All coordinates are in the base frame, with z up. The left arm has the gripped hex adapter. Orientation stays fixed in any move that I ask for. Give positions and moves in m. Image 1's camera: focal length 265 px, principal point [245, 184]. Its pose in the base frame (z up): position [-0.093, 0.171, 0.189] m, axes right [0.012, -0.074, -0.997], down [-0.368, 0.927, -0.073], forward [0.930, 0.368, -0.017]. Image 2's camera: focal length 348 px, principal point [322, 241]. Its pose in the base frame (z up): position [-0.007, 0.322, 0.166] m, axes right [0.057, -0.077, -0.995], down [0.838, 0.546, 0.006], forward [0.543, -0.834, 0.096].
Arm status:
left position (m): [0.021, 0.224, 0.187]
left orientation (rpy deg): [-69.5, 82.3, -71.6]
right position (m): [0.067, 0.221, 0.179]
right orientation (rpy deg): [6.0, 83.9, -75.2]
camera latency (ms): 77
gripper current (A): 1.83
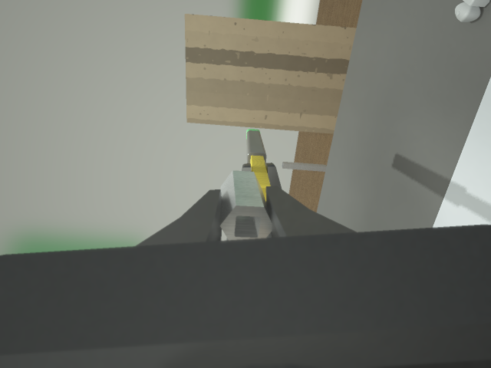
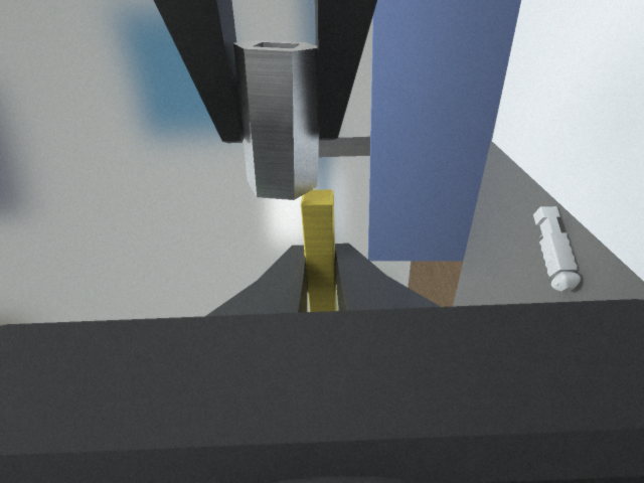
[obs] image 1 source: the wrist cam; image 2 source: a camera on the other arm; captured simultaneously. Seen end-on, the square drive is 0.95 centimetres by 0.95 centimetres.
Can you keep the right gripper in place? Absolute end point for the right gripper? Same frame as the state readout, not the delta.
[0.067, 0.221, 0.179]
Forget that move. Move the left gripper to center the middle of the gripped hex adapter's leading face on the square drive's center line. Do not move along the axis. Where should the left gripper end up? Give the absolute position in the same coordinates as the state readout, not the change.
[0.021, 0.228, 0.176]
